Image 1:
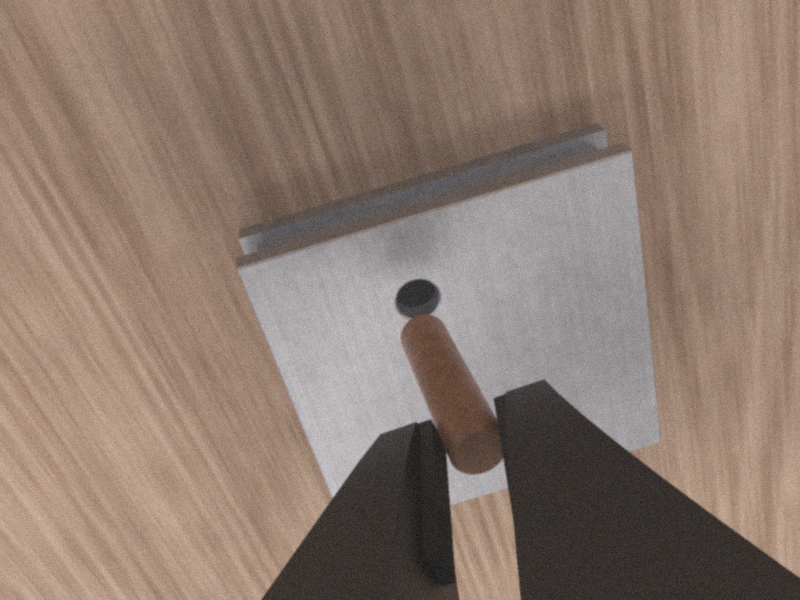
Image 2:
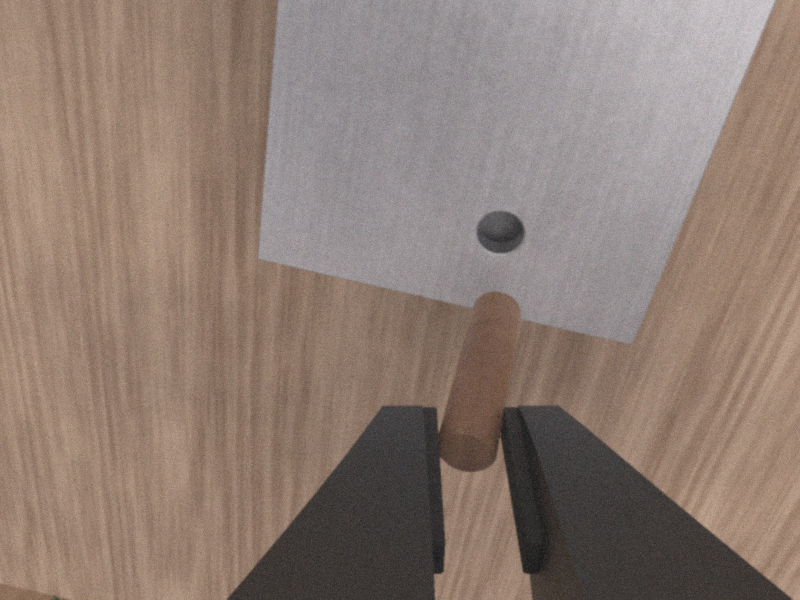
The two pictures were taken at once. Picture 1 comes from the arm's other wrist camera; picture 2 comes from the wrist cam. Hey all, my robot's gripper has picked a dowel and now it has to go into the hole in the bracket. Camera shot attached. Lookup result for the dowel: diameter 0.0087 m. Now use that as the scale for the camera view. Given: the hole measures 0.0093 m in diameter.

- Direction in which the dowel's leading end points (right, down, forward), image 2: [0.23, -0.54, 0.81]
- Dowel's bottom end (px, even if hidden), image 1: (422, 334)
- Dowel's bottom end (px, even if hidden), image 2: (497, 309)
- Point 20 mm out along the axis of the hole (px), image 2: (495, 284)
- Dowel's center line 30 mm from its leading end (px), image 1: (467, 426)
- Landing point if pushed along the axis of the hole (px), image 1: (405, 282)
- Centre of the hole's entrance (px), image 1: (418, 300)

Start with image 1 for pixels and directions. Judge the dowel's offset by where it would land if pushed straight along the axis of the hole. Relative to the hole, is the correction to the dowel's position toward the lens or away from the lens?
Away from the lens

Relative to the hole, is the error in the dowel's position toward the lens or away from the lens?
Toward the lens

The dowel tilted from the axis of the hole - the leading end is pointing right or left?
Left
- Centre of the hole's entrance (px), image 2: (500, 233)

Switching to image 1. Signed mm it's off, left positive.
1 mm

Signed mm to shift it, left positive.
-1 mm
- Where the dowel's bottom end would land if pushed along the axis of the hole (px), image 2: (502, 256)

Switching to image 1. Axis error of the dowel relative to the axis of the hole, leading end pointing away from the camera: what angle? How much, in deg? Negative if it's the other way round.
2.8
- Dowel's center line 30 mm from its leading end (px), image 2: (472, 422)
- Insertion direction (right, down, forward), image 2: [0.15, -0.52, 0.84]
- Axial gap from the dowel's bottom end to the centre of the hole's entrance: 20 mm
